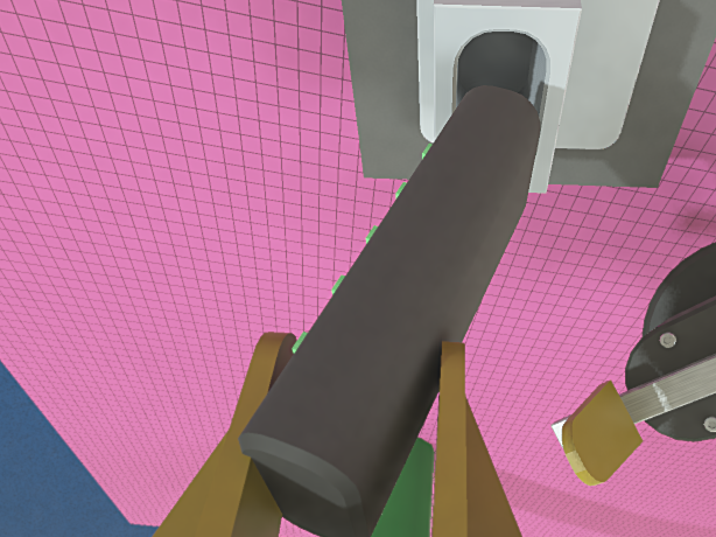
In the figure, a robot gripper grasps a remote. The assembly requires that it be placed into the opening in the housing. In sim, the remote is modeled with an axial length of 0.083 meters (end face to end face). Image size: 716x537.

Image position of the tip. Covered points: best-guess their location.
[496, 156]
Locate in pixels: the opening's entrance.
[497, 112]
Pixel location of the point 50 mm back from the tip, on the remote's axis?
[401, 328]
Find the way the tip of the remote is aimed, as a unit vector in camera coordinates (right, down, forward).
[0.37, -0.77, 0.52]
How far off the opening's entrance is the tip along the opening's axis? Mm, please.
9.5 mm
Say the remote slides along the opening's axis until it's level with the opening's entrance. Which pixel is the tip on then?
[495, 129]
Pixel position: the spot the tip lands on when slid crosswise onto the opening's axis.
[498, 139]
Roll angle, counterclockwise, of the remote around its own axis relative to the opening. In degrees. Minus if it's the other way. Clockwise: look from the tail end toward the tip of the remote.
-1.5
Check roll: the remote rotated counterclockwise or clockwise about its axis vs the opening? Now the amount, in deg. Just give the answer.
Clockwise, 1.5°
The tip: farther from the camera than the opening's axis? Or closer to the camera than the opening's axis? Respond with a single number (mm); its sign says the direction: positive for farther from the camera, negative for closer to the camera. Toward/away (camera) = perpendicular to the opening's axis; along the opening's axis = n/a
4.0
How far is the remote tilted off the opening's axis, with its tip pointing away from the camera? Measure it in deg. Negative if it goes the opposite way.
2.4
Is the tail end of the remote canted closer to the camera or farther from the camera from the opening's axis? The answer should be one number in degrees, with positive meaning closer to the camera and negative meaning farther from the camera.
2.4
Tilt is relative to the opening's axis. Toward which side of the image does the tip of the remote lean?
Right
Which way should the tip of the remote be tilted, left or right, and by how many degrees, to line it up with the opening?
Left, 19.0 degrees
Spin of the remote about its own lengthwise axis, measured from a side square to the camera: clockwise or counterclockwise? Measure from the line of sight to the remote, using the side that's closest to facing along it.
Counterclockwise
